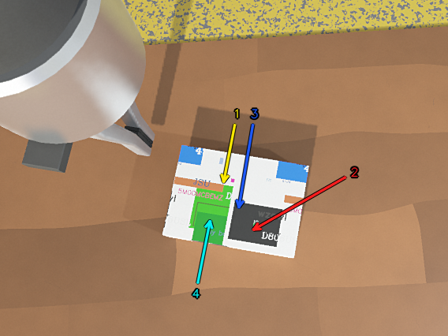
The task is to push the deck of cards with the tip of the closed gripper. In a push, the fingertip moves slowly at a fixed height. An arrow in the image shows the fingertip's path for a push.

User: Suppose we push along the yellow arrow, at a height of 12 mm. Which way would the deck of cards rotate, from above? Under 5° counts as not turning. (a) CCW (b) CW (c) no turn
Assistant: a
